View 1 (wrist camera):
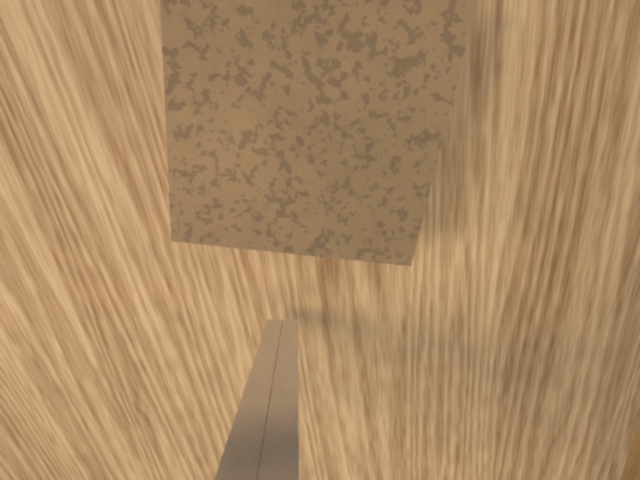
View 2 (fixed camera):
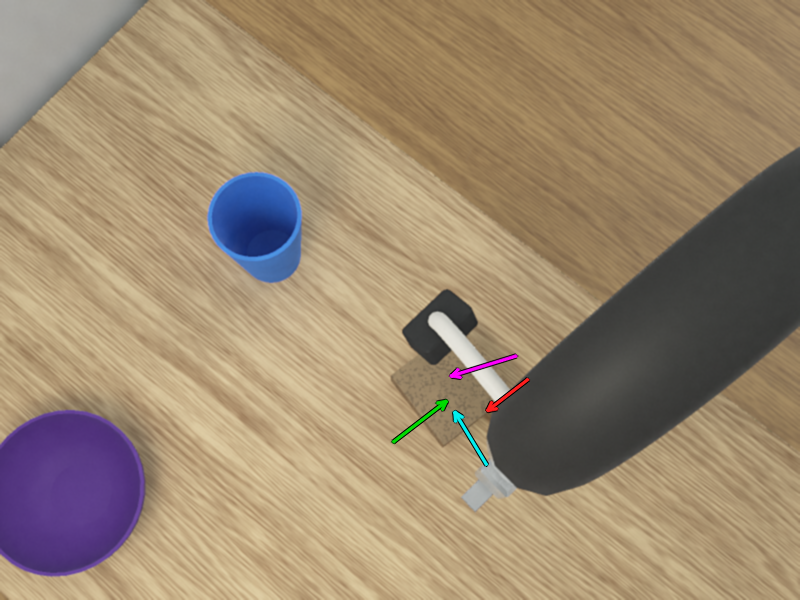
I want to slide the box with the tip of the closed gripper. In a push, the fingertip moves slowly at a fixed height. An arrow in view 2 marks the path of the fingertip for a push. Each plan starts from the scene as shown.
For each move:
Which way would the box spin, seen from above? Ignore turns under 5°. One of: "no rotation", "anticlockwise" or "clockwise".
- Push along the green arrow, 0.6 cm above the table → anticlockwise
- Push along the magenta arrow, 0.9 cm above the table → anticlockwise
